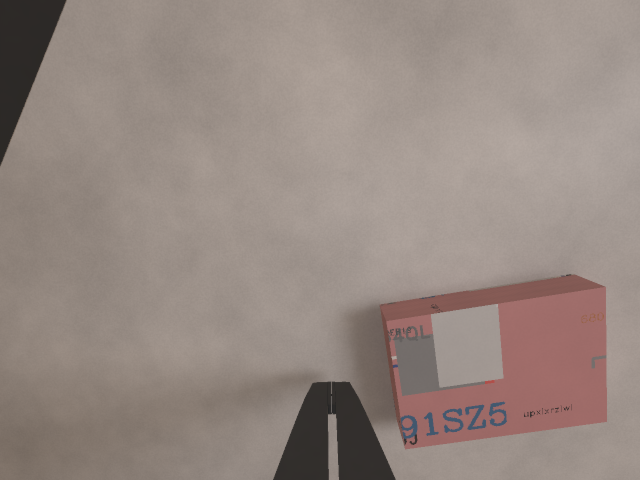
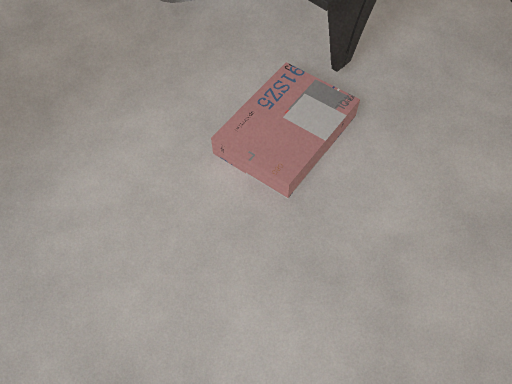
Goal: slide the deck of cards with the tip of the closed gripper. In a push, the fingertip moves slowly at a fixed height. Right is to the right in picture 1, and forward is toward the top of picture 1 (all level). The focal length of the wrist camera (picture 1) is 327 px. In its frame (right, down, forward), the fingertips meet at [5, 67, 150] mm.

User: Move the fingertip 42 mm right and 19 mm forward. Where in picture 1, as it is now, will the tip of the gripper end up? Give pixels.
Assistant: [424, 349]

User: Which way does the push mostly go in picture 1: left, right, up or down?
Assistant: right

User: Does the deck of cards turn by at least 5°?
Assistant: Yes

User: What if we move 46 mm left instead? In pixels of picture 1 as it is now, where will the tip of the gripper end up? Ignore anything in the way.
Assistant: [231, 384]

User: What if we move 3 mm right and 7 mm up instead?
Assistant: [337, 396]

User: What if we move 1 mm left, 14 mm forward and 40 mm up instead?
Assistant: [331, 423]

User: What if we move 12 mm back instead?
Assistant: [331, 408]

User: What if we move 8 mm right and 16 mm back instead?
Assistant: [347, 416]
